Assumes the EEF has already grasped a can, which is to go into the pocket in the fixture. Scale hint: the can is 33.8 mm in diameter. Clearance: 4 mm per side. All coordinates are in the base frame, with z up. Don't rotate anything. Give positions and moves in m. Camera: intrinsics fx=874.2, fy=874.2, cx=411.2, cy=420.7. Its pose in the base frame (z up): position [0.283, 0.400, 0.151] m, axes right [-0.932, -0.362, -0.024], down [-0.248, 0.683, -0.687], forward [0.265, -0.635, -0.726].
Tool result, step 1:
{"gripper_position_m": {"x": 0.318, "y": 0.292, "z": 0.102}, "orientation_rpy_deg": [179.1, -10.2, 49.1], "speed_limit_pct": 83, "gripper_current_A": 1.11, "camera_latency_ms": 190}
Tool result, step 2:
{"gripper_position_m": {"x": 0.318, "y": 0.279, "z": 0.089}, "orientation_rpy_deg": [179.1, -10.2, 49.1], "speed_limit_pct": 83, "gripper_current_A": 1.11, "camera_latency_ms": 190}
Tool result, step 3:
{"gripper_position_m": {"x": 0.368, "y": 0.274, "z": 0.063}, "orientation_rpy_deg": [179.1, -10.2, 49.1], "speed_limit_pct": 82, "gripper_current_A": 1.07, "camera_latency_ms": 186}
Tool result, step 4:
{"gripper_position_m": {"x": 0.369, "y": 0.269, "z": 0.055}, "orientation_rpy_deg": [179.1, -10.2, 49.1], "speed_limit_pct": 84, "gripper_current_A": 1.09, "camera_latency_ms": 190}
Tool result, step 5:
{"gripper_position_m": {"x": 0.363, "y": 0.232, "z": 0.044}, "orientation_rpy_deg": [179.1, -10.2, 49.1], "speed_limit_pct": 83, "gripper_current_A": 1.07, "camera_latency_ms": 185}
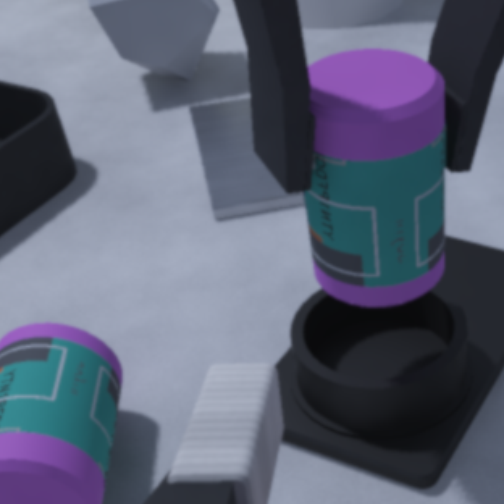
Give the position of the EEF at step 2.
{"x": 0.318, "y": 0.279, "z": 0.089}
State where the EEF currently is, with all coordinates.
{"x": 0.363, "y": 0.232, "z": 0.044}
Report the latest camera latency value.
185 ms
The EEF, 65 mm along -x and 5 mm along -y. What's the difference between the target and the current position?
{"x": -0.065, "y": -0.005, "z": 0.000}
